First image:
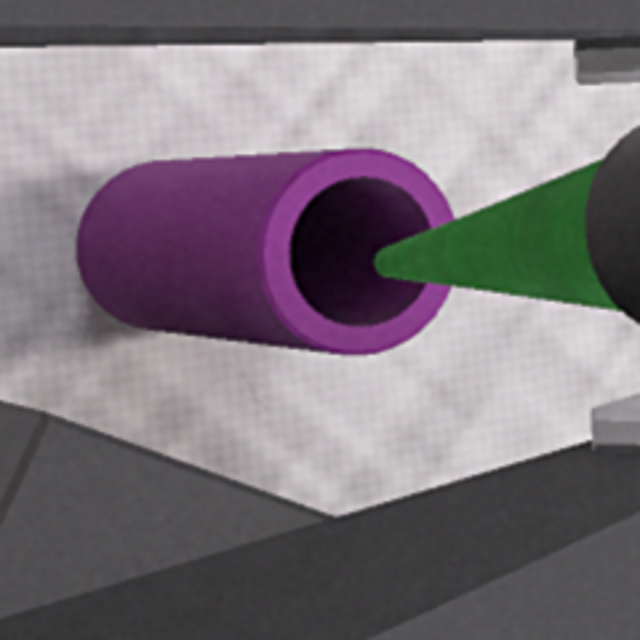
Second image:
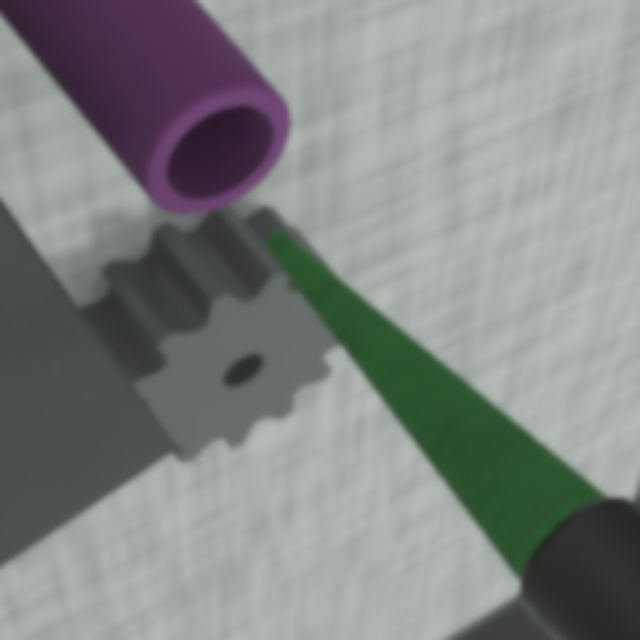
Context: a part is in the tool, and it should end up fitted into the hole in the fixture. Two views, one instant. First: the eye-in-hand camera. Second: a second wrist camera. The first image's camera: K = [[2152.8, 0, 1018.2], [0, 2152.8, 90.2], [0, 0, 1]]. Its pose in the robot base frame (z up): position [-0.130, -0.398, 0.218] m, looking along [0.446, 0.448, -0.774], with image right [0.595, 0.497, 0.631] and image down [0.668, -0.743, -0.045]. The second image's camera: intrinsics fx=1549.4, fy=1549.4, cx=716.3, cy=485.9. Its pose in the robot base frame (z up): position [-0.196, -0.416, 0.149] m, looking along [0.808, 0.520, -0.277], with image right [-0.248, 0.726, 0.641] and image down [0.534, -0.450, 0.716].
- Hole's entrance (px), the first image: (363, 251)
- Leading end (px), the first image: (389, 262)
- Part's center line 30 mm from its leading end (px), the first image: (574, 239)
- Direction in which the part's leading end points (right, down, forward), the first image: [-0.62, 0.11, 0.77]
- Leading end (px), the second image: (274, 239)
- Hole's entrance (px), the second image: (221, 153)
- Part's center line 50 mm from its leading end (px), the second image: (619, 596)
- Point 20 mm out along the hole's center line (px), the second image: (334, 288)
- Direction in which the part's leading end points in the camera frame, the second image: [-0.68, -0.67, 0.29]
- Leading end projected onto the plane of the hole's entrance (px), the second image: (195, 145)
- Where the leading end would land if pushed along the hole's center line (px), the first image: (318, 259)
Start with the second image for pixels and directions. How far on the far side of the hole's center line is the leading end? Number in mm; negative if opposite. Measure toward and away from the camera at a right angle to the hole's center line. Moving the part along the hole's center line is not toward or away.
-3.4
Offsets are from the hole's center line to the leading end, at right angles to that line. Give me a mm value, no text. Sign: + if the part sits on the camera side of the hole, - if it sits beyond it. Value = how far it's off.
3.4
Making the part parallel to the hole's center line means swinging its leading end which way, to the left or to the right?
Right
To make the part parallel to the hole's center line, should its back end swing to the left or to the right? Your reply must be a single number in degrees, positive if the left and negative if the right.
4
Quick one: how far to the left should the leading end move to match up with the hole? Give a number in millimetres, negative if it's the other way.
-1.4
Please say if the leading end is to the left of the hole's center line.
Yes
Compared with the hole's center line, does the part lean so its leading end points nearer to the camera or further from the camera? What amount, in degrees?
Further, 1 degree
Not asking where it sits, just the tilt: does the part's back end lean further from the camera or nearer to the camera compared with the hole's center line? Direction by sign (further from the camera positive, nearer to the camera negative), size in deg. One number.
-1
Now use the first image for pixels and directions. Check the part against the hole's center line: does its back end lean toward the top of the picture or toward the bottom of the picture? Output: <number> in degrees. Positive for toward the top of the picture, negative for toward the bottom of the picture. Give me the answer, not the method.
4
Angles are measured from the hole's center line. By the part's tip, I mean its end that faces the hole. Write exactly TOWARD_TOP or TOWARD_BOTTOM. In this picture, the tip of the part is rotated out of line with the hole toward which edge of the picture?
TOWARD_BOTTOM
